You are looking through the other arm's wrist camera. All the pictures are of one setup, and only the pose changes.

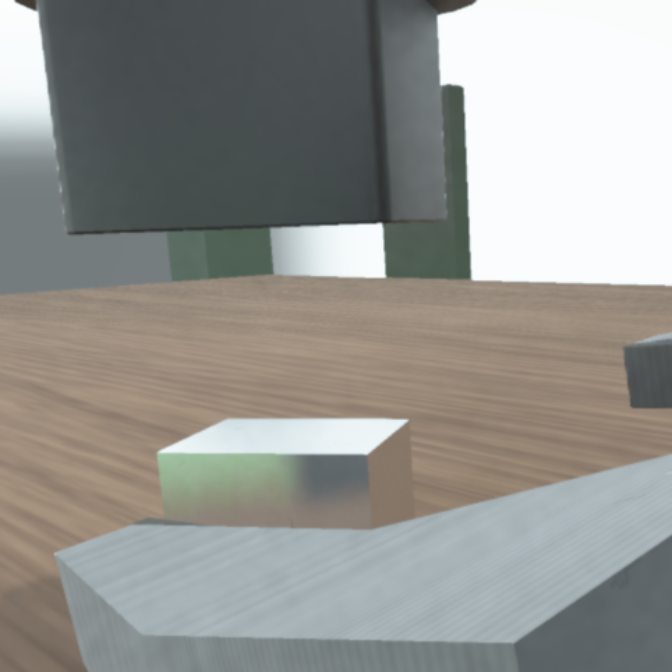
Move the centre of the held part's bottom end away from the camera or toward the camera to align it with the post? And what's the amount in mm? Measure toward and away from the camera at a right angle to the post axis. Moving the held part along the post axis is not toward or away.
0.0 mm
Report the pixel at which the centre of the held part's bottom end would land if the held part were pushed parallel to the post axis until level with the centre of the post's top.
(290, 434)
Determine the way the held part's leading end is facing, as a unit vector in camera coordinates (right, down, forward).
[0.04, 0.98, 0.21]
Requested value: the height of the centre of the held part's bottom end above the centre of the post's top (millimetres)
23.9 mm

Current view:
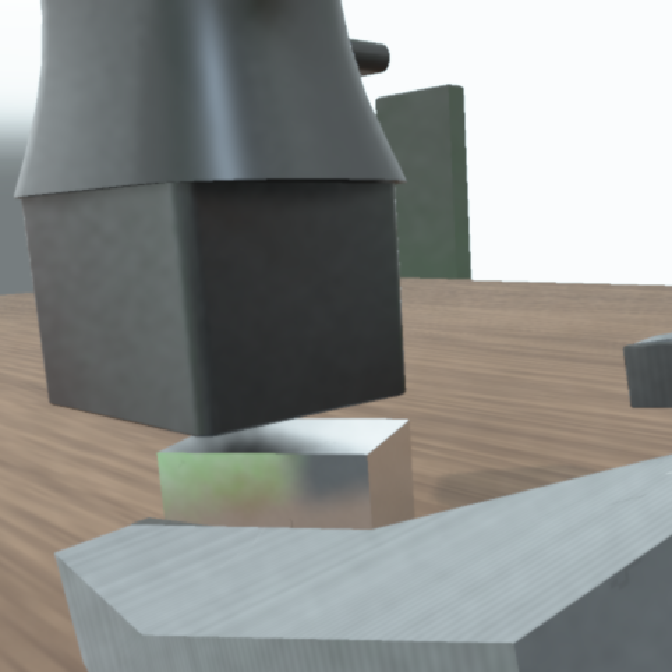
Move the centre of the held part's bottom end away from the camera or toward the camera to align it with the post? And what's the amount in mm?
Toward, 3.4 mm
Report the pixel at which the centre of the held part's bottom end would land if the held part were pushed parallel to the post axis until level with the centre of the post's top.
(230, 434)
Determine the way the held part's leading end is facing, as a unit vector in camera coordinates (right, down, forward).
[0.04, 0.98, 0.21]
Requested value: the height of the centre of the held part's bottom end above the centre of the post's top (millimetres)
4.3 mm

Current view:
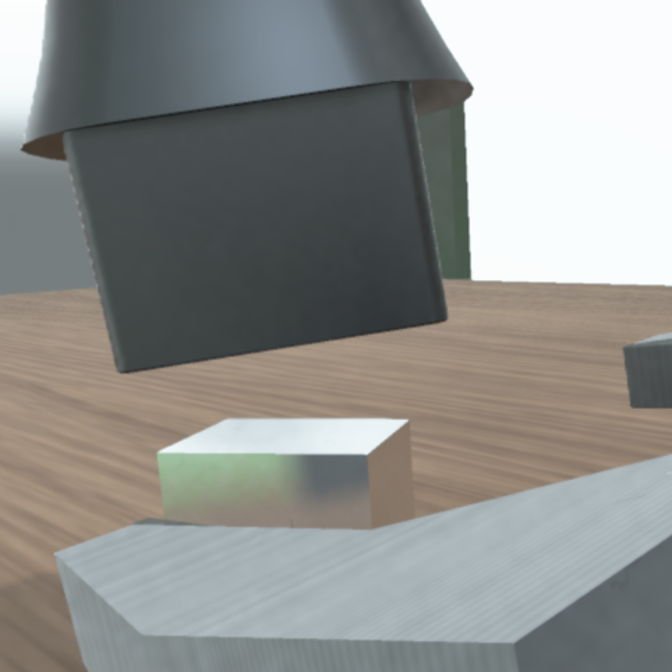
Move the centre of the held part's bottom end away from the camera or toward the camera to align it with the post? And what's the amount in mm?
Toward, 0.9 mm
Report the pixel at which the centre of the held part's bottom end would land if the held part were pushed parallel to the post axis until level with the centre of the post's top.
(307, 431)
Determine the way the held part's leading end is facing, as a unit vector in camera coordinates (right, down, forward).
[0.15, 0.97, 0.19]
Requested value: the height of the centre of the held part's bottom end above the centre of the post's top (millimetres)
11.5 mm

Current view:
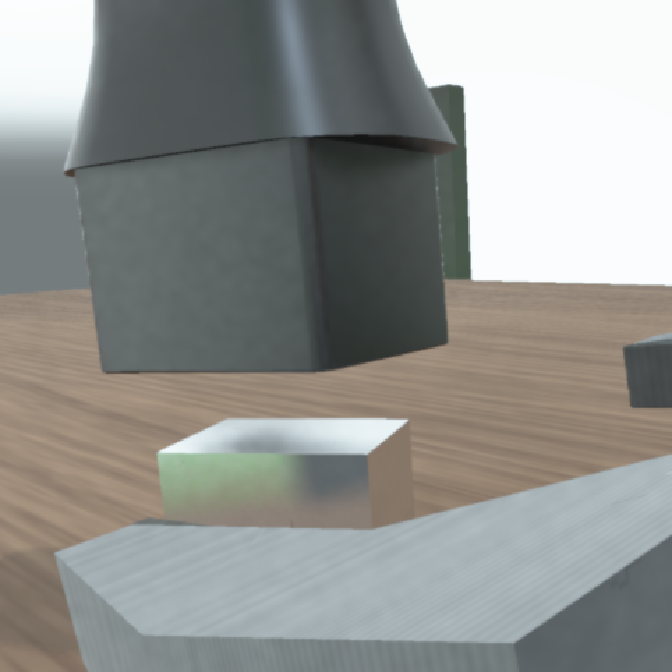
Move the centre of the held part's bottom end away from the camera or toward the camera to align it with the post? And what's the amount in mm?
Toward, 9.8 mm
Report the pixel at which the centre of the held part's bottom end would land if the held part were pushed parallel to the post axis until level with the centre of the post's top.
(286, 418)
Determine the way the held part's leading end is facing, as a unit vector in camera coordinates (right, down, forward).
[0.06, 0.98, 0.17]
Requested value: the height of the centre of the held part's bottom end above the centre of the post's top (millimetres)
7.9 mm

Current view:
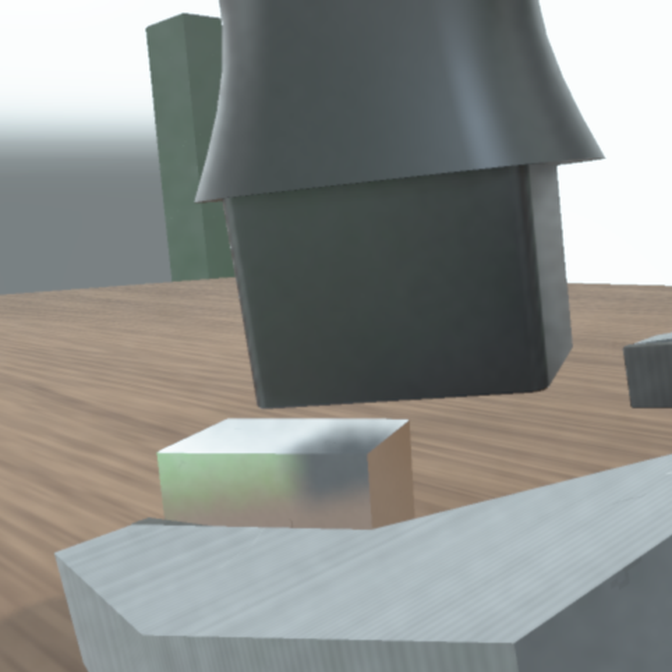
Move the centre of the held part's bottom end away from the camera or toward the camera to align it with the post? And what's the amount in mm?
Toward, 6.5 mm
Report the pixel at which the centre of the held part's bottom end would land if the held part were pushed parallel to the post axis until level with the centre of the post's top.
(428, 414)
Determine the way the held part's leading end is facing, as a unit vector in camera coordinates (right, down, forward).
[0.10, 0.97, 0.24]
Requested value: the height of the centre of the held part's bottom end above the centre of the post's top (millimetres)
5.0 mm

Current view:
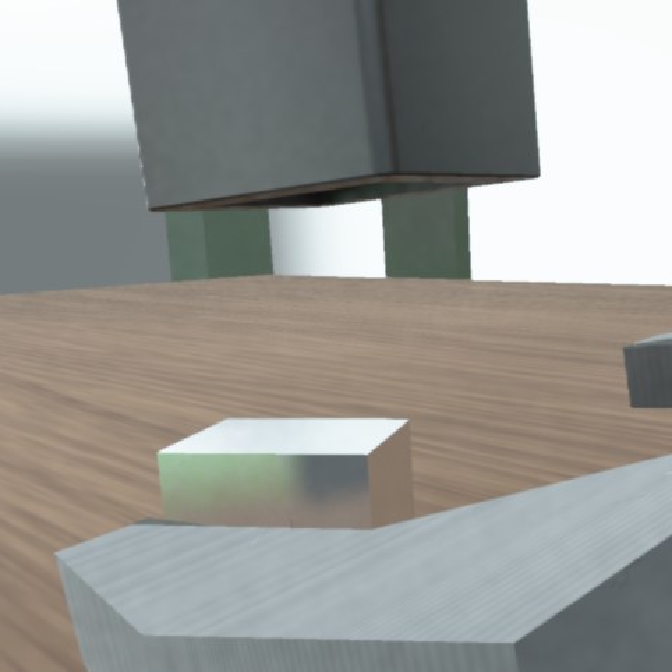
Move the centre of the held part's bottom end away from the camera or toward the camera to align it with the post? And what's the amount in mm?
Away, 3.9 mm
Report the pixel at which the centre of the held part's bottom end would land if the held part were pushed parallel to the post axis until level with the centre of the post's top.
(363, 436)
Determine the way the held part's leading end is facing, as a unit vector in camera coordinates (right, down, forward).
[0.09, 0.98, 0.18]
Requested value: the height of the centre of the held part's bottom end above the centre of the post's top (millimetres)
27.1 mm

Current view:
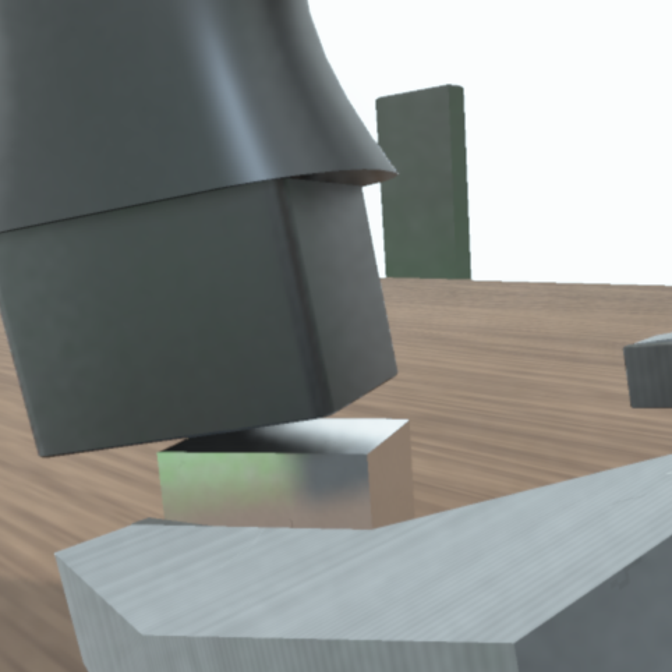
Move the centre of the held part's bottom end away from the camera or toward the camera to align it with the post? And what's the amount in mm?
Toward, 3.5 mm
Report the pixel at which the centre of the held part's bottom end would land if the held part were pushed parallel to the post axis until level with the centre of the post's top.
(235, 433)
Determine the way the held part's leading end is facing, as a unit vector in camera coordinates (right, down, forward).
[0.17, 0.97, 0.18]
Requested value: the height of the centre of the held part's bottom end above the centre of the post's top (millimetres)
2.5 mm

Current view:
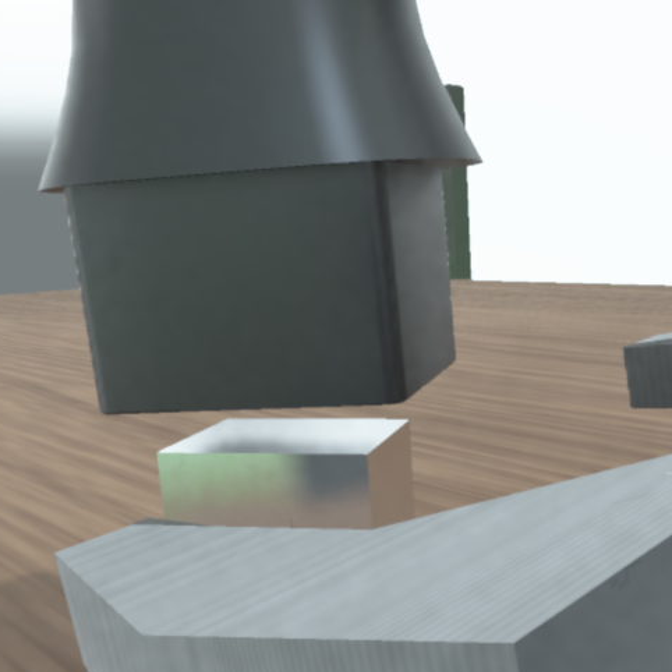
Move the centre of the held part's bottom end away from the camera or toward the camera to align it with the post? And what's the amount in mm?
Toward, 1.9 mm
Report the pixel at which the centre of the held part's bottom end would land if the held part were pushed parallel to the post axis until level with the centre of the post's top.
(296, 431)
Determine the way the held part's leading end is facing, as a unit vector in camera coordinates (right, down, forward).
[0.07, 0.97, 0.22]
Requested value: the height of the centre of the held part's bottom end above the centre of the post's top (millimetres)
5.6 mm
